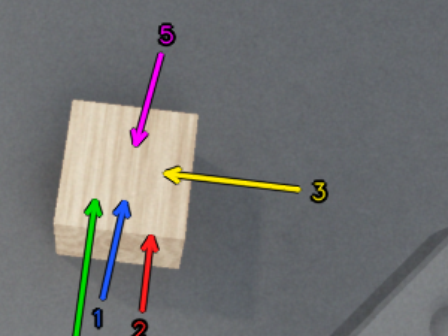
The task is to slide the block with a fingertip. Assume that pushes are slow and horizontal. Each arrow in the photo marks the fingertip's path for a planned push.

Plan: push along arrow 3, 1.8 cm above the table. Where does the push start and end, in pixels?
From (298, 189) to (166, 173)

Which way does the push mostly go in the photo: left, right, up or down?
left

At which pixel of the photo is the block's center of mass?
(126, 185)

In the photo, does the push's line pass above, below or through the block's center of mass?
Above it

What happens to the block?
It slides, and turns counterclockwise by about 10° (seen from above).
